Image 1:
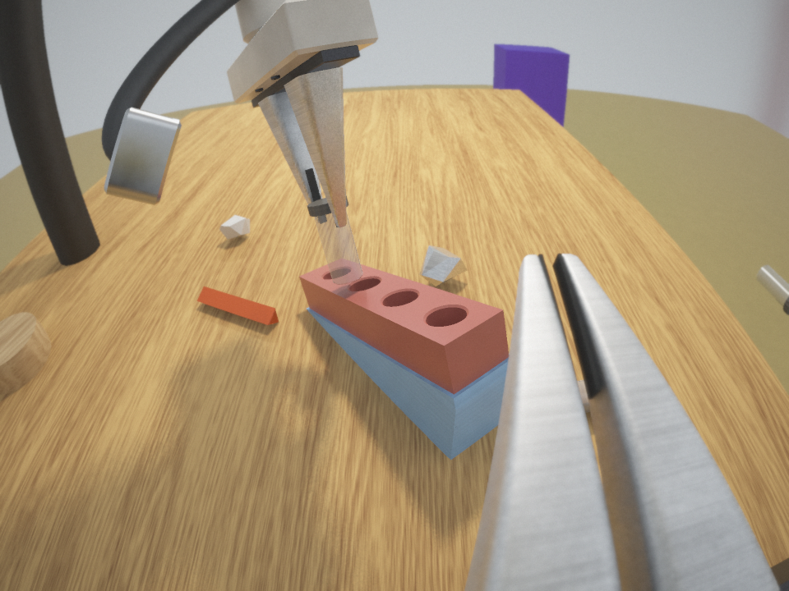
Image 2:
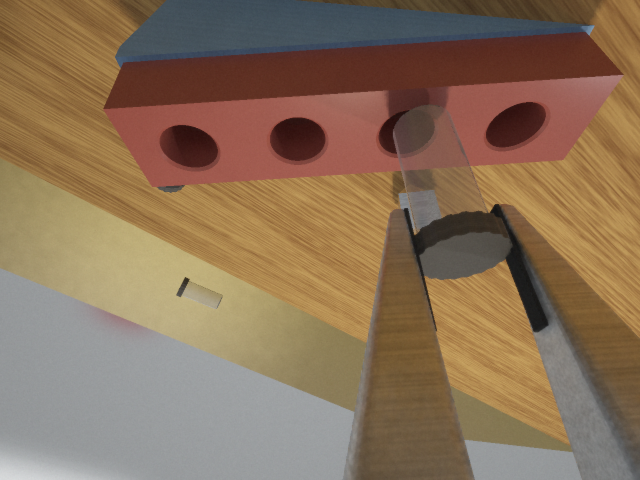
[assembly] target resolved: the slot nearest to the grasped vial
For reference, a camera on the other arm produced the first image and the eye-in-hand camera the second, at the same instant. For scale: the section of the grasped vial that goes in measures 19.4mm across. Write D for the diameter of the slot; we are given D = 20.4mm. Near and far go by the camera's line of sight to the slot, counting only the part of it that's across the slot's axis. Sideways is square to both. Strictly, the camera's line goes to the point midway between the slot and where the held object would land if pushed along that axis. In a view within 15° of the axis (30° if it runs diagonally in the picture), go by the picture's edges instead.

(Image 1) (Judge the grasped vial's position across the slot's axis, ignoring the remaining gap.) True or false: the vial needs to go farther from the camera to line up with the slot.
True
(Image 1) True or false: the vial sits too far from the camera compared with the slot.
False
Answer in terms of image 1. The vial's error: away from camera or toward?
Toward the camera.
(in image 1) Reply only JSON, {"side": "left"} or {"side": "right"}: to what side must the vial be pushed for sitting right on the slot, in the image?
{"side": "right"}
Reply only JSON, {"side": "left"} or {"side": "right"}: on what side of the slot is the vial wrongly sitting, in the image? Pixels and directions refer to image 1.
{"side": "left"}
